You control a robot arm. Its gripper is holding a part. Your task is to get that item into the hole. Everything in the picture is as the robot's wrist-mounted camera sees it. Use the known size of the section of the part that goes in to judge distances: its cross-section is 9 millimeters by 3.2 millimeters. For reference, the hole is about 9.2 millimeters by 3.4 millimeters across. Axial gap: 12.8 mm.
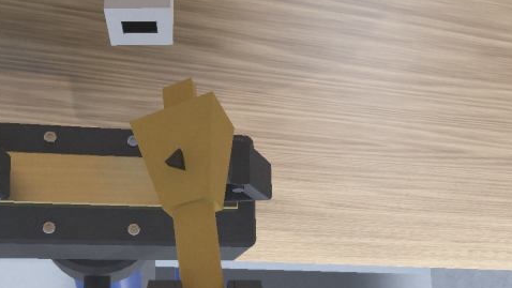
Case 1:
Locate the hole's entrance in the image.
[139, 27]
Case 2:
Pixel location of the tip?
[178, 86]
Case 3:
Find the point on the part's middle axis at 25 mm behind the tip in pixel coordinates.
[187, 163]
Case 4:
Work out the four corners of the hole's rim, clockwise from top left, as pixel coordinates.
[121, 22], [155, 21], [157, 32], [123, 32]
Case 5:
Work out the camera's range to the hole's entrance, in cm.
15.9 cm
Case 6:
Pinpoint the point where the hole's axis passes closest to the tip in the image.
[138, 62]
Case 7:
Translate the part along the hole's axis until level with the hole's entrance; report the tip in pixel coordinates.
[178, 51]
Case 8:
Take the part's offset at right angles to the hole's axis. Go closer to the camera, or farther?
Closer.
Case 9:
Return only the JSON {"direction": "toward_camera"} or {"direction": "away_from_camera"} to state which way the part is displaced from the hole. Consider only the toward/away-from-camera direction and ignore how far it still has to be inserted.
{"direction": "away_from_camera"}
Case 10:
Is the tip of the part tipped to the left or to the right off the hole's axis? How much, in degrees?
left, 6°
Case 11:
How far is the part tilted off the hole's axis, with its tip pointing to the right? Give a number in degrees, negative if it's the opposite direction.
-6
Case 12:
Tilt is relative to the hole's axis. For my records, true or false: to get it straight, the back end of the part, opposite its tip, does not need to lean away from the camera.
True
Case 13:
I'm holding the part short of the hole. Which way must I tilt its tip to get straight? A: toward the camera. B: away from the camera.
B
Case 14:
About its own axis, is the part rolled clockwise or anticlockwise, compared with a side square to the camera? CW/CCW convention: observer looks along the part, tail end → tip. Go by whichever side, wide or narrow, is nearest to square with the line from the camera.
anticlockwise
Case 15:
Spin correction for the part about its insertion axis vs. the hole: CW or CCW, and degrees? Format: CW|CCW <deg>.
CW 22
